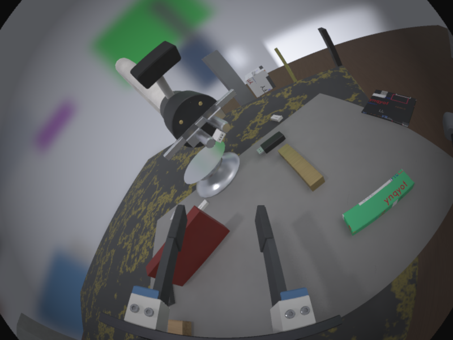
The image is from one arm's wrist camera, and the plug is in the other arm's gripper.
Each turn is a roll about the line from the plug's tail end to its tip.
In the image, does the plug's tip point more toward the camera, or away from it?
toward
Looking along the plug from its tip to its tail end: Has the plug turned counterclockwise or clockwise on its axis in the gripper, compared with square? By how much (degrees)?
18° counterclockwise
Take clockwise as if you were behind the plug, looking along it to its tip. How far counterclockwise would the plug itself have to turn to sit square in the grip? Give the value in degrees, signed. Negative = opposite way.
18
